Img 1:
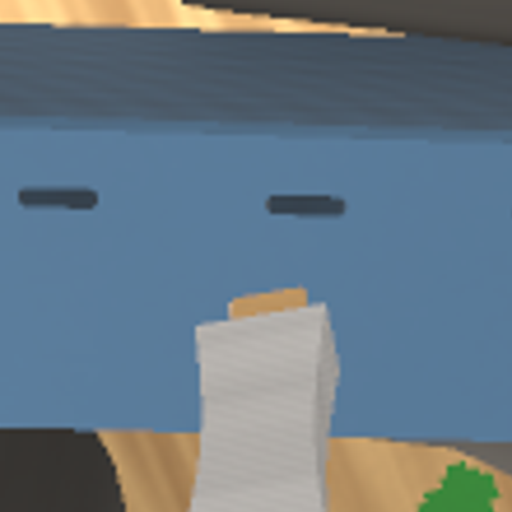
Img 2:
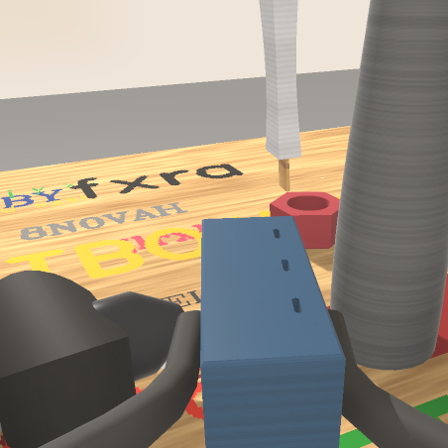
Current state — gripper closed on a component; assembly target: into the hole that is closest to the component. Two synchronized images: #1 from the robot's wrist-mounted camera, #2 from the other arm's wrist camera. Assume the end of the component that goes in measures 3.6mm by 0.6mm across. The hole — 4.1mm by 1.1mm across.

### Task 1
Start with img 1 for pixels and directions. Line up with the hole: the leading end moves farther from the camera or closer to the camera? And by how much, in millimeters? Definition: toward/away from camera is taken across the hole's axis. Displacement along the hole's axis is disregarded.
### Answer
0.1 mm closer
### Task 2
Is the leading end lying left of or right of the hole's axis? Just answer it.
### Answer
Left
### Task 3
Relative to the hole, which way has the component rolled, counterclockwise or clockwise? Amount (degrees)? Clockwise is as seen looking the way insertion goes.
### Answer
13 deg counterclockwise
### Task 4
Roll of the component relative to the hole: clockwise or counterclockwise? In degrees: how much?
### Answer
13 deg counterclockwise
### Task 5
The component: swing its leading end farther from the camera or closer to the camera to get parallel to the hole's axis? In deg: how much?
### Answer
3 deg farther
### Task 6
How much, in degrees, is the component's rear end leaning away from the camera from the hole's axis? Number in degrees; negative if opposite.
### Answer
3
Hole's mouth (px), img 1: (306, 205)
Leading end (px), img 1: (269, 297)
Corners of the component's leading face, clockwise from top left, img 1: (230, 298), (305, 285), (307, 296), (233, 309)
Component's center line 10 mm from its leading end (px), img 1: (265, 396)
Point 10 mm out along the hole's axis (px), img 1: (306, 281)
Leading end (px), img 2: (284, 188)
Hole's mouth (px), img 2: (285, 265)
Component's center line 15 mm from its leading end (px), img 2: (280, 82)
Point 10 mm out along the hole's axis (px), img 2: (286, 203)
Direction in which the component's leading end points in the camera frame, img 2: [0.05, 0.88, 0.47]
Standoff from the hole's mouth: 11.8 mm
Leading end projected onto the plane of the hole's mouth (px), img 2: (283, 260)
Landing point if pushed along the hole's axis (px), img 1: (271, 207)
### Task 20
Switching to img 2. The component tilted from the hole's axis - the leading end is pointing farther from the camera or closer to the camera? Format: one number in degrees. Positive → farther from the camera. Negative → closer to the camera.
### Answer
0
